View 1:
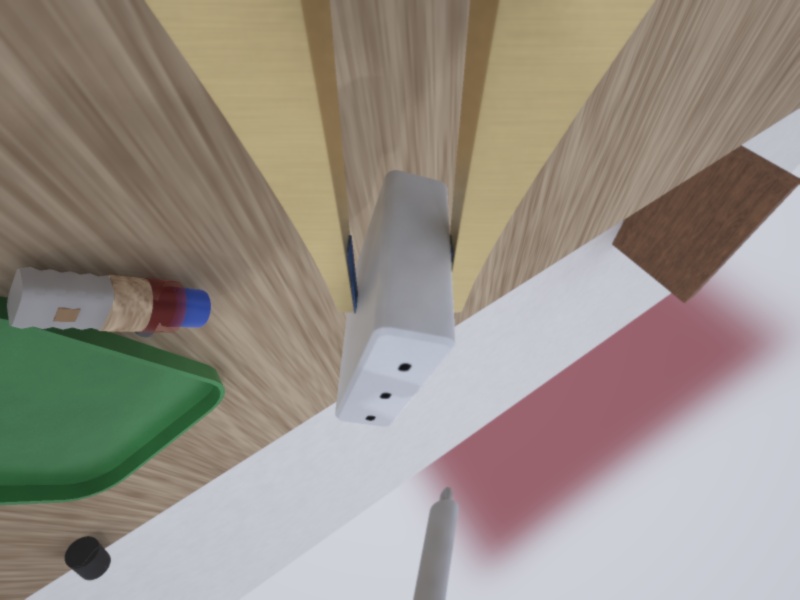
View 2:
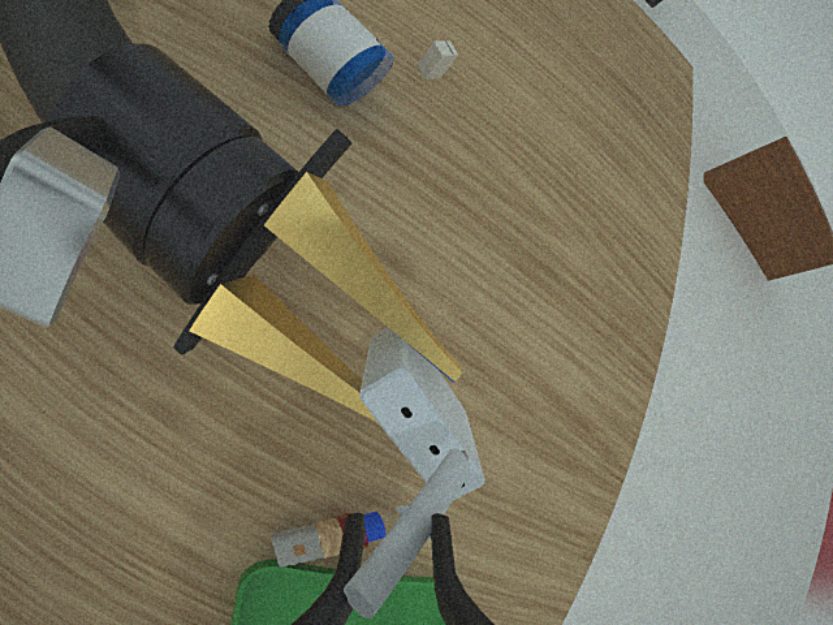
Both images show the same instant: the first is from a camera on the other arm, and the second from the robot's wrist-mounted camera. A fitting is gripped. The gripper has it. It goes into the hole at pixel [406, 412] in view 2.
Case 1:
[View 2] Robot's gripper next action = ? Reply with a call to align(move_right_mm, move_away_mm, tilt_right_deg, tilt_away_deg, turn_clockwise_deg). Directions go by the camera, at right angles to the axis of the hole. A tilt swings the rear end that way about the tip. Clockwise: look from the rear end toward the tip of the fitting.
align(-16.2, -2.5, 24, 9, -5)

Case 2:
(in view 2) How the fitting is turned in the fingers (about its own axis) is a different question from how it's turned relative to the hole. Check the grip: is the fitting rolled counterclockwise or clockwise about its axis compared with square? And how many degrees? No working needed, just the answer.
counterclockwise, 27°

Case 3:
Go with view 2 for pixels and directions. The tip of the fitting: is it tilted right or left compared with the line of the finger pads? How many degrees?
right, 24°
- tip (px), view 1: [447, 490]
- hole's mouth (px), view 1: [404, 367]
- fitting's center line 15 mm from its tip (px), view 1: [436, 555]
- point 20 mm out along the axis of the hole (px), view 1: [402, 451]
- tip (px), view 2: [464, 454]
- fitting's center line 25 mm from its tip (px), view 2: [433, 500]
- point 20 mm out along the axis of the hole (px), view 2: [407, 445]
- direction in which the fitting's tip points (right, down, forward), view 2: [0.39, -0.16, 0.91]
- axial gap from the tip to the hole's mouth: 25.0 mm
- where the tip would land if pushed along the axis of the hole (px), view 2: [454, 412]
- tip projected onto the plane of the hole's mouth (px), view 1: [443, 389]
